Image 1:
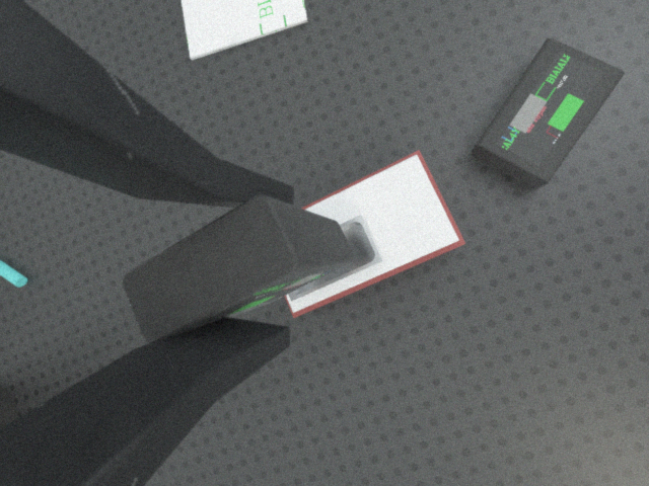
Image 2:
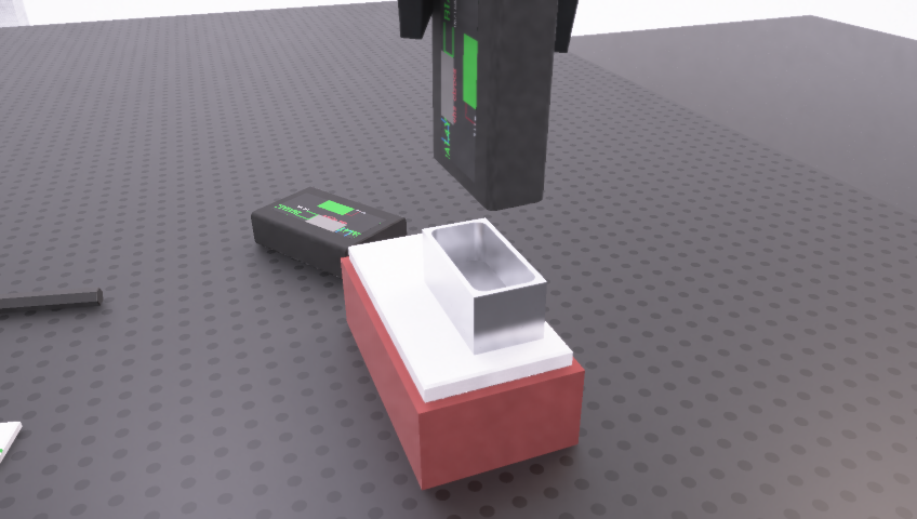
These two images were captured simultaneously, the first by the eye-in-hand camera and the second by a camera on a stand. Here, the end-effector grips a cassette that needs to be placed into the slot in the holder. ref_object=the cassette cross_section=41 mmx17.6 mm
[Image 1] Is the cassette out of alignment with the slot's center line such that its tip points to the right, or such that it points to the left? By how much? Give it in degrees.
Right, 2.3 degrees
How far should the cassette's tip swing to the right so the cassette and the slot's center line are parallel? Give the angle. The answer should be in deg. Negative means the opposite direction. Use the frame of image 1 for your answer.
-2.3
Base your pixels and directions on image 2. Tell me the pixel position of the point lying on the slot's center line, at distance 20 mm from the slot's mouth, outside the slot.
x=480, y=195
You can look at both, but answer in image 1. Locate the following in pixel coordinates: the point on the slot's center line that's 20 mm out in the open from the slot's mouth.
x=314, y=258
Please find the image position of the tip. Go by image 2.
x=485, y=177
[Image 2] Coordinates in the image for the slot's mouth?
x=480, y=253
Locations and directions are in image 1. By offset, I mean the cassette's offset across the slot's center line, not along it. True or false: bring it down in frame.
False
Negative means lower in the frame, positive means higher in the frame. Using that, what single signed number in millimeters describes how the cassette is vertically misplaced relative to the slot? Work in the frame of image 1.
-1 mm
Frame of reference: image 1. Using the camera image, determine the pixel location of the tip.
x=300, y=262
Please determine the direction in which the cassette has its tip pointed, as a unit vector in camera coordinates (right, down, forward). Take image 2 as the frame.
[-0.01, 0.85, 0.52]
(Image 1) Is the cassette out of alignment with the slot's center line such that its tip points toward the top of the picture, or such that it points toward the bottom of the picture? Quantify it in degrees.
Up, 1.1 degrees
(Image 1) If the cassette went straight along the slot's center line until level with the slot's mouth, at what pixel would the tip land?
x=317, y=261
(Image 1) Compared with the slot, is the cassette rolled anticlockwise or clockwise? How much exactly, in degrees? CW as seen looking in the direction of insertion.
Anticlockwise, 2.6 degrees
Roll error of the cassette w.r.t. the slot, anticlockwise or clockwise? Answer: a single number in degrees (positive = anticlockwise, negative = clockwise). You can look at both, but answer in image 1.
2.6
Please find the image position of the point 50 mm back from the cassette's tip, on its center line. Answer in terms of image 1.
x=235, y=269
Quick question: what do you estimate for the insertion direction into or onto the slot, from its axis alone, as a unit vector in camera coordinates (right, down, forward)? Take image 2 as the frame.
[0.01, 0.87, 0.48]
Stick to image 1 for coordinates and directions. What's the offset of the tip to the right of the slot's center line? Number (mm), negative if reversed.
-4
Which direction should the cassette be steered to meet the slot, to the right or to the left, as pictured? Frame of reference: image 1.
It should be steered to the right.
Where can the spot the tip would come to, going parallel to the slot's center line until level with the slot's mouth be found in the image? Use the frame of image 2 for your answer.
x=484, y=260
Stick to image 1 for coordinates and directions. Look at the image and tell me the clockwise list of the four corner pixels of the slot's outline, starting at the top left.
x=276, y=258, x=359, y=218, x=377, y=259, x=292, y=297
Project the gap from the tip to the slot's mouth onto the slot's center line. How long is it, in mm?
27 mm
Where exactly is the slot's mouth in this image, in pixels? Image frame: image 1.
x=325, y=258
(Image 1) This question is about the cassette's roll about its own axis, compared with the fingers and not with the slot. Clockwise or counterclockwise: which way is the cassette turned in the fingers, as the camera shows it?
counterclockwise
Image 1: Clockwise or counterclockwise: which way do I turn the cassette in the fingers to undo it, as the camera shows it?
clockwise
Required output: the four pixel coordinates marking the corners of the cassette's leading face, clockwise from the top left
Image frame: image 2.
x=433, y=156, x=481, y=148, x=543, y=201, x=489, y=212
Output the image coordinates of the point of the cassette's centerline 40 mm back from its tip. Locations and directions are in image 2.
x=489, y=38
